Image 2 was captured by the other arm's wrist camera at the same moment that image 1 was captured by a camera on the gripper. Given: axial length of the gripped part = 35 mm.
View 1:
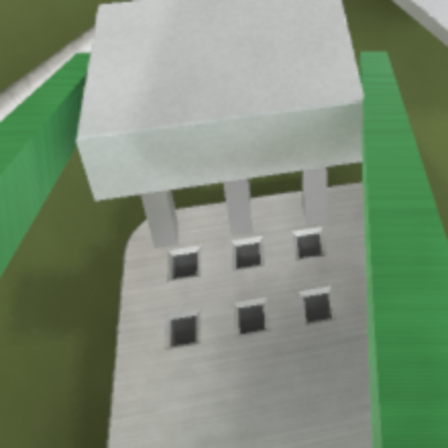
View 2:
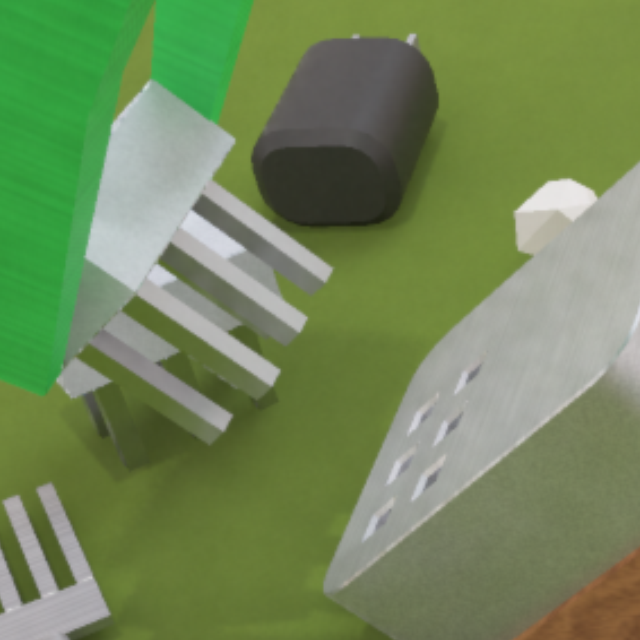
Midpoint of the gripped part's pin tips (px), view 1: (240, 191)
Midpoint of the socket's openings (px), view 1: (249, 283)
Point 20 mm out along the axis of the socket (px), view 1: (242, 222)
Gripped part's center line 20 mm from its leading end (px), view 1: (230, 115)
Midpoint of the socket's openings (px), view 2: (426, 443)
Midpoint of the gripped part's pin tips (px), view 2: (273, 354)
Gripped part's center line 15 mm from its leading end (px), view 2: (180, 290)
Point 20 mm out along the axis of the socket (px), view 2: (312, 363)
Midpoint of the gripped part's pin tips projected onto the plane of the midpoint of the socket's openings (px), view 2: (414, 453)
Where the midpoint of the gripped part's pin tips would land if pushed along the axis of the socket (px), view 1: (248, 269)
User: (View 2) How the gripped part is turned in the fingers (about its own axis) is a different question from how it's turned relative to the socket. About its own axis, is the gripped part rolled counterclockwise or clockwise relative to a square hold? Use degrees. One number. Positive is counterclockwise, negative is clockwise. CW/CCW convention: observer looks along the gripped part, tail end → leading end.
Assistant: 9
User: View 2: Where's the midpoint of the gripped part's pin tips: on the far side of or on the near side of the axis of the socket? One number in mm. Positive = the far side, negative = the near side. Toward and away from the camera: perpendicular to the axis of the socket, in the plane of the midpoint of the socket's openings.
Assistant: 1.9
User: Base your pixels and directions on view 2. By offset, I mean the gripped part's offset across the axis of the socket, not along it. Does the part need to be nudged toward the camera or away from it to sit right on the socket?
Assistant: Toward it
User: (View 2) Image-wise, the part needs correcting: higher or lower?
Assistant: Higher
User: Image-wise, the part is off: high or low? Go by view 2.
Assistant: Low
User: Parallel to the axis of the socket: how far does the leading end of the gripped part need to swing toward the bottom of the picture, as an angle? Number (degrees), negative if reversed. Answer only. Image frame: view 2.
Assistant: 0
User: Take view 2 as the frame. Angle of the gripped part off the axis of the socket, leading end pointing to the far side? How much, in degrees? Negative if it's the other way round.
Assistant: 0
